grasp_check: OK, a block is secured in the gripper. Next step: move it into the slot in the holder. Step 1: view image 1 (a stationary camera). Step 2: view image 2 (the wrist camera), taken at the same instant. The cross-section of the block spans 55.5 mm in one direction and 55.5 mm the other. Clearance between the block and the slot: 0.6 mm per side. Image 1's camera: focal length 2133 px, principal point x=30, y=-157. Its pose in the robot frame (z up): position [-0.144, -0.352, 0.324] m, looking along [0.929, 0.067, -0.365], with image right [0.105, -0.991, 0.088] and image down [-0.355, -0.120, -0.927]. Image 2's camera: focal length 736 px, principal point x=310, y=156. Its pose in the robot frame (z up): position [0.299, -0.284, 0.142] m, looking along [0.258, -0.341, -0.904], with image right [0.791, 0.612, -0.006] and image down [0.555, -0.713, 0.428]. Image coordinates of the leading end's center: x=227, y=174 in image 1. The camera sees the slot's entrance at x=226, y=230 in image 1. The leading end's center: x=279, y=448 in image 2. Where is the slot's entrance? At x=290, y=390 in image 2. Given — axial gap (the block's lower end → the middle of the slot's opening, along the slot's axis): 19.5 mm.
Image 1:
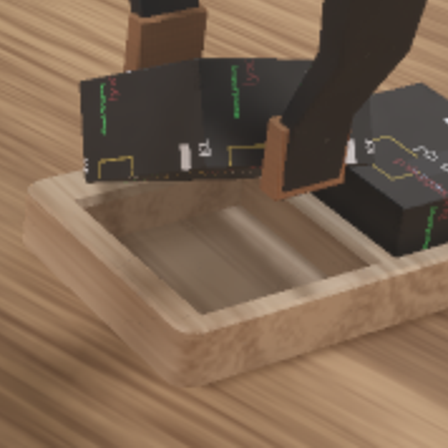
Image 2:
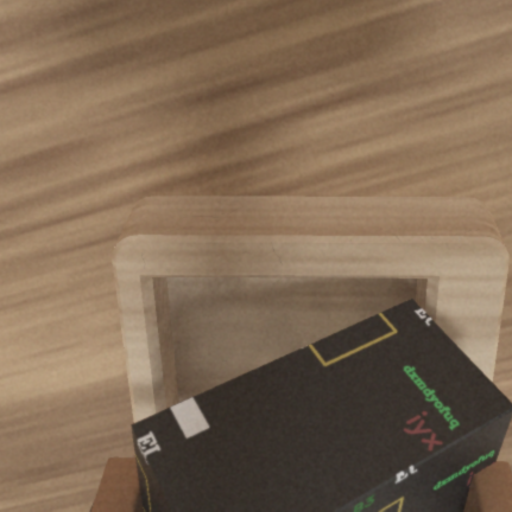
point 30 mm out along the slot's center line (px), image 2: x=286, y=506
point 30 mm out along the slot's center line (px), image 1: x=239, y=134
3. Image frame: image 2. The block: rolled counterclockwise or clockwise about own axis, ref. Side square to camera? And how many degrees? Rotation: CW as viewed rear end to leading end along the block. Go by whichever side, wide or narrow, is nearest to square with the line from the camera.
clockwise, 19 deg
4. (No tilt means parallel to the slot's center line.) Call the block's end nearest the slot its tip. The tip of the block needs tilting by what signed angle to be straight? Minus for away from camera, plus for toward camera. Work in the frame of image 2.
-10°
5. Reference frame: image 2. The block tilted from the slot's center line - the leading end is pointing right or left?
left
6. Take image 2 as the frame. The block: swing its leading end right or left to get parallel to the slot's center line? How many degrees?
right, 33 deg
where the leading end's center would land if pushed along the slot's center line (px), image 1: x=219, y=236
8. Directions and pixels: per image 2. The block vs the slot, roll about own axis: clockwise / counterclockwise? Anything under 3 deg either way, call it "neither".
neither
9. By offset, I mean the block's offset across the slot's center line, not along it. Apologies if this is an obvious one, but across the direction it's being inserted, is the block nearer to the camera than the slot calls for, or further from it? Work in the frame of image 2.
nearer
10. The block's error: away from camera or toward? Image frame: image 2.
Toward the camera.
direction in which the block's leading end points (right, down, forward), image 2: [-0.53, -0.52, 0.68]
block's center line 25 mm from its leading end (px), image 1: x=221, y=81
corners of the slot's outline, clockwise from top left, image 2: x=150, y=282, x=429, y=284, x=412, y=482, x=172, y=481
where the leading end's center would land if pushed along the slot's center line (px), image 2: x=283, y=377
